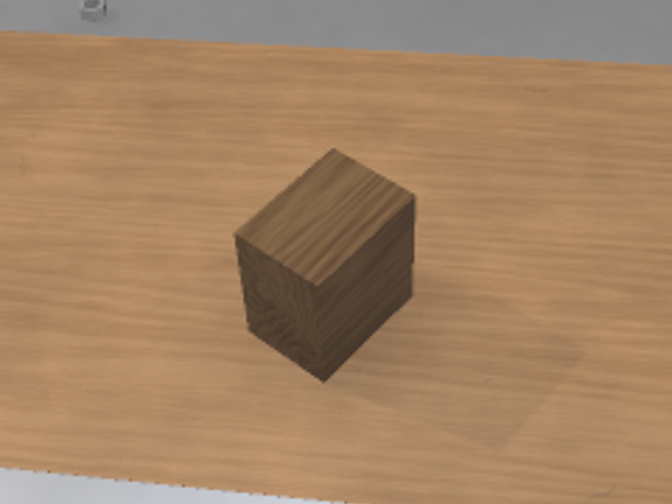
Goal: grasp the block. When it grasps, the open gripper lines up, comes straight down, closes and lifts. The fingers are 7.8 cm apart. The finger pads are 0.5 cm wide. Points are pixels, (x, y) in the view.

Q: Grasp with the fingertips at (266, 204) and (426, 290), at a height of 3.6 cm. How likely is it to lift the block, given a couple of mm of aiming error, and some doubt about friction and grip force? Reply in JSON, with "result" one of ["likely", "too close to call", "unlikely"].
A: {"result": "likely"}
